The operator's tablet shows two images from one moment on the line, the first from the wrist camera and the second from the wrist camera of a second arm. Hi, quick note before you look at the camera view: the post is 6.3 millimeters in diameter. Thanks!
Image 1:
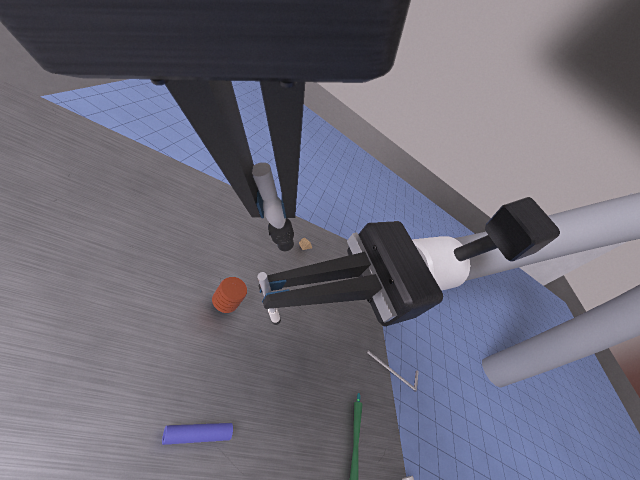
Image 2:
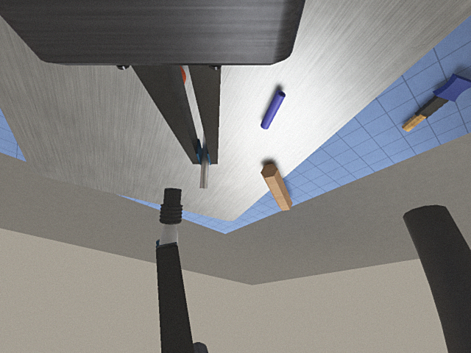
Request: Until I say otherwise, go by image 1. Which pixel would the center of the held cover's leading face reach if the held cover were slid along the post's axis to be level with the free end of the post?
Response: (286,245)

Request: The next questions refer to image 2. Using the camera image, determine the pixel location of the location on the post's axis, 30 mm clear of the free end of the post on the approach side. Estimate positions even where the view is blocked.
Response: (201,225)

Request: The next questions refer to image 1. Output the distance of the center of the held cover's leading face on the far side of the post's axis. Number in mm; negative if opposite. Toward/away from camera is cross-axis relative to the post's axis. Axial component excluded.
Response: +20.0

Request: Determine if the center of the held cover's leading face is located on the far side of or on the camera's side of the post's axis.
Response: Far side

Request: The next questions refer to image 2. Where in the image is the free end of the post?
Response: (203,188)

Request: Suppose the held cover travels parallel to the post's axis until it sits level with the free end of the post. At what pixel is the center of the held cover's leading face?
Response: (173,186)

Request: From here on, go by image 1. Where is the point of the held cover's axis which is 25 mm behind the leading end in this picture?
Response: (279,223)

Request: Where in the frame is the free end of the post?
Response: (262,276)

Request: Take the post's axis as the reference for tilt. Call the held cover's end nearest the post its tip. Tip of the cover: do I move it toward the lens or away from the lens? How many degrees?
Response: Away from the lens, 1.6°

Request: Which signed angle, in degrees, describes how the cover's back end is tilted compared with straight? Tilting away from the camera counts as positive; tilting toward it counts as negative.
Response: +1.6°

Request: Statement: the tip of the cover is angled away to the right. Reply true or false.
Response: true

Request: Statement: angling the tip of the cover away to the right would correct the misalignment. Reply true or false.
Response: false

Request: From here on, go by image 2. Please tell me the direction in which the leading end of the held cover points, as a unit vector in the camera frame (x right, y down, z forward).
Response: [0.09, -1.00, -0.03]

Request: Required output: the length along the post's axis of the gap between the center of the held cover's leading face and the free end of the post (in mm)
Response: 1.6 mm

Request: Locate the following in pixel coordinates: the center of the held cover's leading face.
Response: (173,188)

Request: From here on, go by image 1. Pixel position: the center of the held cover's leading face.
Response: (285,244)

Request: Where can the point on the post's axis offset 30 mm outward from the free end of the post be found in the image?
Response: (255,253)

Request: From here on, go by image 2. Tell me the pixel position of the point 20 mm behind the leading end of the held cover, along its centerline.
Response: (170,216)

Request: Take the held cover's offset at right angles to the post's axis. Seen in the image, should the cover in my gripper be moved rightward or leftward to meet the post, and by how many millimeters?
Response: Rightward, 22.5 mm
